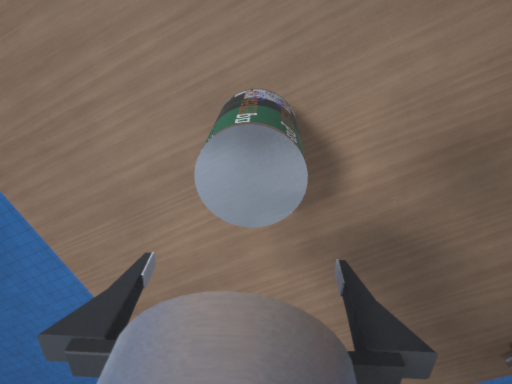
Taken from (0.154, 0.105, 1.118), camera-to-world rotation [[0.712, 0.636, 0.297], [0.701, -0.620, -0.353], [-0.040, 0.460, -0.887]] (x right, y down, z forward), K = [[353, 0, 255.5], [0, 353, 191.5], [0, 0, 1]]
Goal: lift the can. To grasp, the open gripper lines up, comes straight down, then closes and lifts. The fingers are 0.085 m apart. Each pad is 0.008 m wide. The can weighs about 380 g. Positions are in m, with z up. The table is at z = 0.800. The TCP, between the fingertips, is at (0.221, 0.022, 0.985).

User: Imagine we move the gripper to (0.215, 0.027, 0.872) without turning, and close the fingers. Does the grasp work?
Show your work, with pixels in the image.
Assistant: Open fingertips: (197, 155) and (310, 159)
Their height above the table: 0.072 m
Way in: clear.
The fingers overlap it by 0.038 m from their tips.
Width at the pads: 0.073 m
Once gripped, the pads press on it head-on.
Weight: about 380 g
Center of mass: (254, 149), 0.001 m horizontally from the middle of where it's gripped
The pads can hold that.
Answer: Yes.

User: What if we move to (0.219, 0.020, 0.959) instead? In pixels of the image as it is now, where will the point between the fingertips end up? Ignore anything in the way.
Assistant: (241, 231)

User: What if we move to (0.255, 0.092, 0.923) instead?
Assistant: (376, 163)
